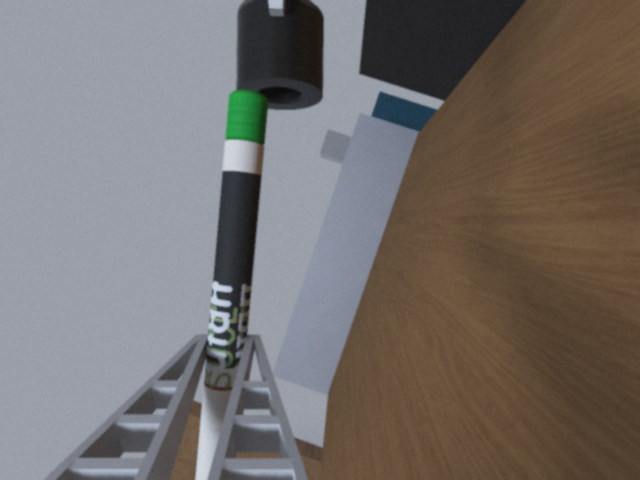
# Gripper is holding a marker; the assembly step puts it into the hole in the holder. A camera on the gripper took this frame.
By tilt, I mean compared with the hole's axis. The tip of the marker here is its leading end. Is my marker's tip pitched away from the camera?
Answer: No.
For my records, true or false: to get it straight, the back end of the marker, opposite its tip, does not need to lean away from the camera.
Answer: True
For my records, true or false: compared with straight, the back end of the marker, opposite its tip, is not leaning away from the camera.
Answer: False
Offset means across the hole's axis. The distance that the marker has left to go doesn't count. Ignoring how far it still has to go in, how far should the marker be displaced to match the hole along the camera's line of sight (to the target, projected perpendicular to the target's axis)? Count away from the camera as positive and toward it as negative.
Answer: +16 mm
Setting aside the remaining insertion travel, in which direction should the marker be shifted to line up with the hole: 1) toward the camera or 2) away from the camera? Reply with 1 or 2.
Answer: 2
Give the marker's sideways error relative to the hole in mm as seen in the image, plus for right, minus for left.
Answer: -10 mm
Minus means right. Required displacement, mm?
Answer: -10 mm
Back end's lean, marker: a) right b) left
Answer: b
